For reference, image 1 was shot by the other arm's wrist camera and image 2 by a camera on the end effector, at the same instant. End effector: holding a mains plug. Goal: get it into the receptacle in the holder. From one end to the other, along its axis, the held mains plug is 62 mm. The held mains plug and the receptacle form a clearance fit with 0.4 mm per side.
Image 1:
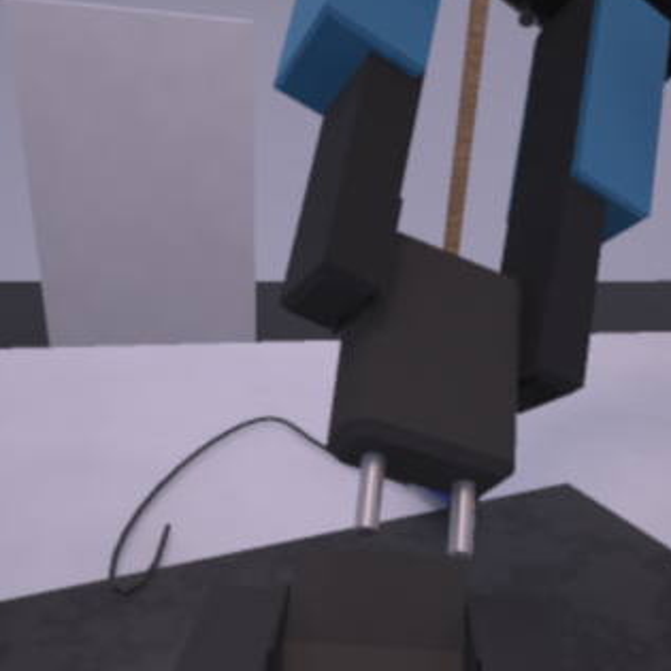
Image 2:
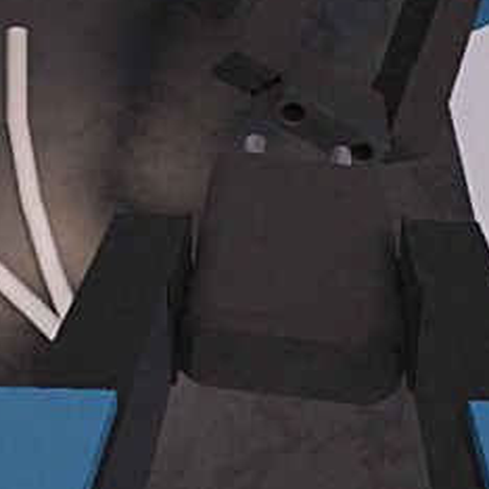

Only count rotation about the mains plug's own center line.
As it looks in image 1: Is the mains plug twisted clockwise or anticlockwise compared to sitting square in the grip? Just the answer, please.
anticlockwise

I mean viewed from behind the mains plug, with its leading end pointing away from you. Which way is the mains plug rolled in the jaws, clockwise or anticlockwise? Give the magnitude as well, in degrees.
clockwise, 7.4 degrees

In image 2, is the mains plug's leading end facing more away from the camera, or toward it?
away

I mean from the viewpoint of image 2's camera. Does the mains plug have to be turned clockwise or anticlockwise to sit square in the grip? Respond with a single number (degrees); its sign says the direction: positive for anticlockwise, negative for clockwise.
7.4

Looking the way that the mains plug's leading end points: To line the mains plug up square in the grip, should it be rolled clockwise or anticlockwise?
anticlockwise

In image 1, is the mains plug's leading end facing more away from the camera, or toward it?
toward
